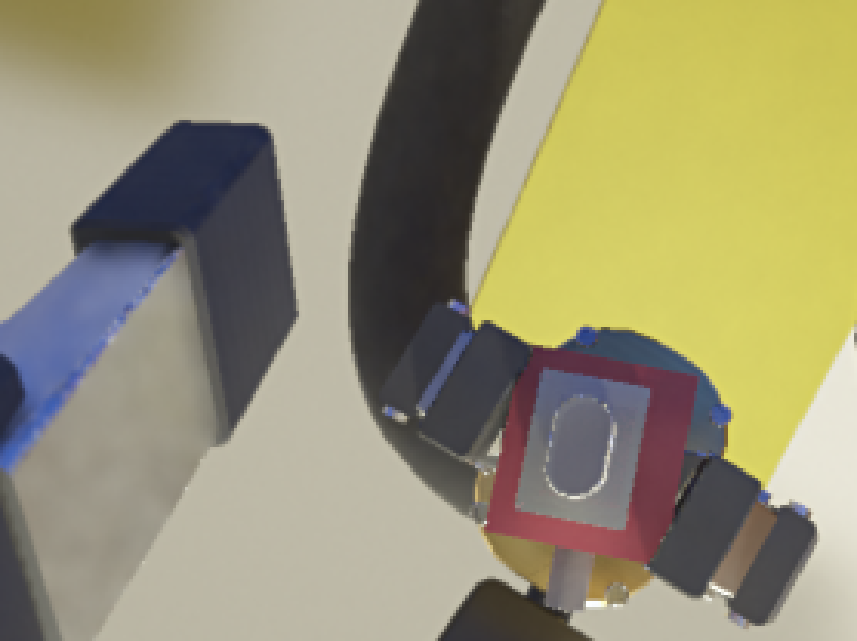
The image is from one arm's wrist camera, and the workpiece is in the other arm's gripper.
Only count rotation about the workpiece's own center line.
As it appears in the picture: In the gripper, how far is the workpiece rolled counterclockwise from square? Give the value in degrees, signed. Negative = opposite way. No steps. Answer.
+19.5
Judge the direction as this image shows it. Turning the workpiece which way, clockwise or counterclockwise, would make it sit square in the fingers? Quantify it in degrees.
19.5° clockwise
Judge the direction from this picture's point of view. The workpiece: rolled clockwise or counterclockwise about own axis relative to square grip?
counterclockwise
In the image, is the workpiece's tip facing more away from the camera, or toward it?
toward
